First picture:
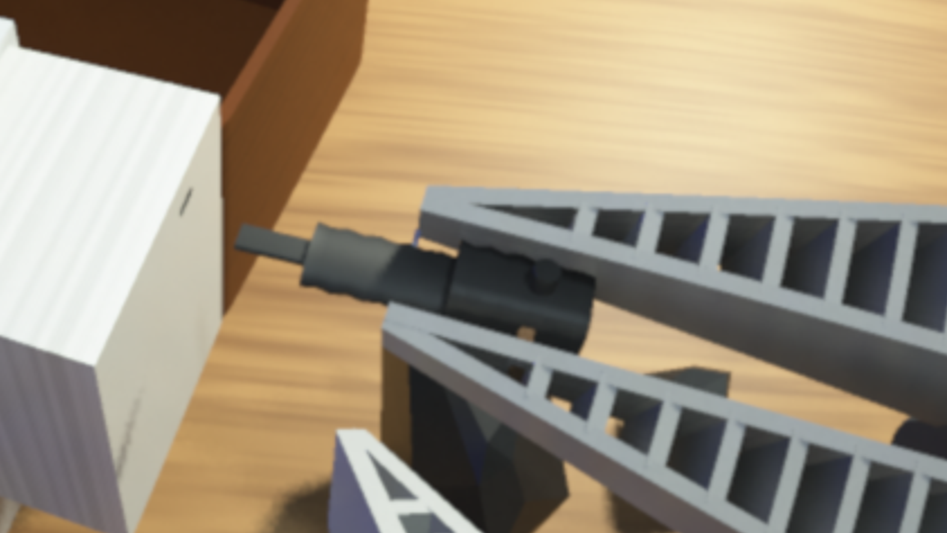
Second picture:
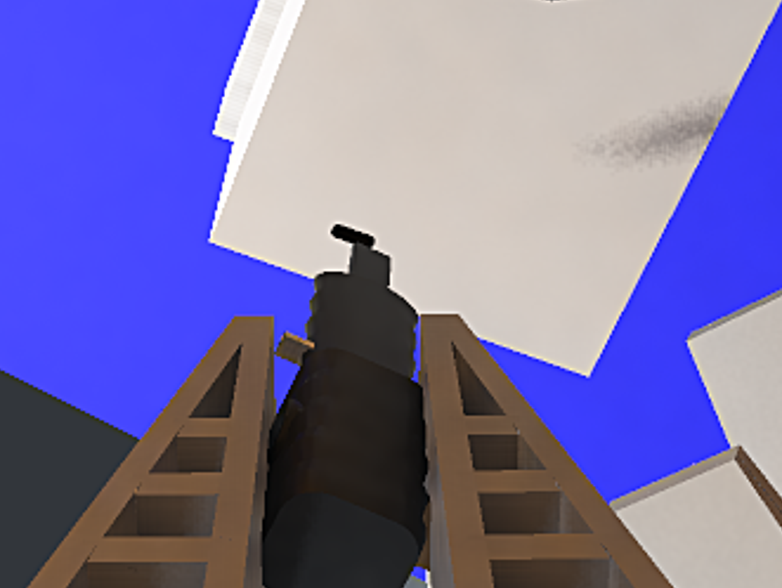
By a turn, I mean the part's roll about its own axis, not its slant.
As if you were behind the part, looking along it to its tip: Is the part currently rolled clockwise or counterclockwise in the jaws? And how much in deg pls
clockwise, 24.7°
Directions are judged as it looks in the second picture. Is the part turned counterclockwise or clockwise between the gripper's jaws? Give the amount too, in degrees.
clockwise, 24.7°
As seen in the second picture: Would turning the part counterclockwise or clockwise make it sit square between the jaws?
counterclockwise
